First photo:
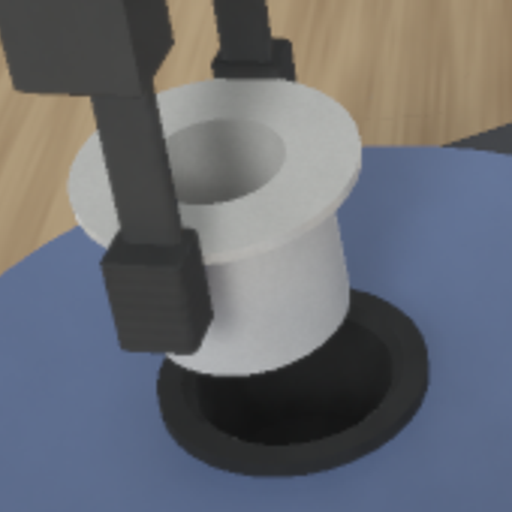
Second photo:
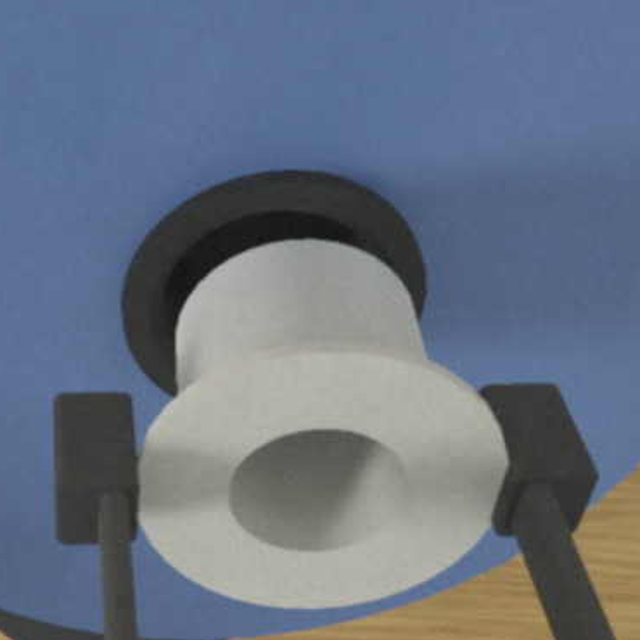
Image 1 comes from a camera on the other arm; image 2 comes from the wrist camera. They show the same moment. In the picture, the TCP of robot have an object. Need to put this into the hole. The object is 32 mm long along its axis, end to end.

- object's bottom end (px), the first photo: (250, 304)
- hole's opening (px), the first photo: (293, 368)
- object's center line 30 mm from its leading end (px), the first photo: (217, 168)
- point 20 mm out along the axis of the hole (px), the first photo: (279, 280)
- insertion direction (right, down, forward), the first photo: [0.00, 0.80, 0.60]
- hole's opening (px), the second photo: (272, 310)
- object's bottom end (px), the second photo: (294, 337)
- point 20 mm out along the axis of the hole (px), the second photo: (292, 396)
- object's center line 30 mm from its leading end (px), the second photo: (315, 484)
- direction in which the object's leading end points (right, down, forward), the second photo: [0.07, -0.66, 0.75]
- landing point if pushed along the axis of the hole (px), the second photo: (280, 279)
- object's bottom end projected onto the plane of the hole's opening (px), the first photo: (261, 364)

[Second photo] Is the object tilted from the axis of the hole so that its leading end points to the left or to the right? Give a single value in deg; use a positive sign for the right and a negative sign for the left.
3

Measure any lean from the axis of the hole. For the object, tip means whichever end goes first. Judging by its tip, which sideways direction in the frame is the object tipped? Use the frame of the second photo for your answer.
Right

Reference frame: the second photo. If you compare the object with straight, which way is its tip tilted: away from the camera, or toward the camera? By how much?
Away from the camera, 2 degrees

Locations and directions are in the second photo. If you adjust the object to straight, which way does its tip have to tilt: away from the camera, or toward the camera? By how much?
Toward the camera, 2 degrees

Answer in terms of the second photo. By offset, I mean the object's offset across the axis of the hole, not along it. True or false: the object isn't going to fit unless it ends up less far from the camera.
False

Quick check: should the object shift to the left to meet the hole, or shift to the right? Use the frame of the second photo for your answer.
It should shift to the left.

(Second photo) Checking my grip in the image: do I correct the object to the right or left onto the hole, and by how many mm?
Left, 2.1 mm

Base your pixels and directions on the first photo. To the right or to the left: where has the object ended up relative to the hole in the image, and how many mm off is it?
To the left, 5.5 mm

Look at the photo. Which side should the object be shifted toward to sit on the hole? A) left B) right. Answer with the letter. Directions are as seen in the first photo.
B

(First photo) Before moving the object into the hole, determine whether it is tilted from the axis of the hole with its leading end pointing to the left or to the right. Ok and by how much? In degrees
right, 3 degrees

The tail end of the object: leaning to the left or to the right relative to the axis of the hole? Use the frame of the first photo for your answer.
left
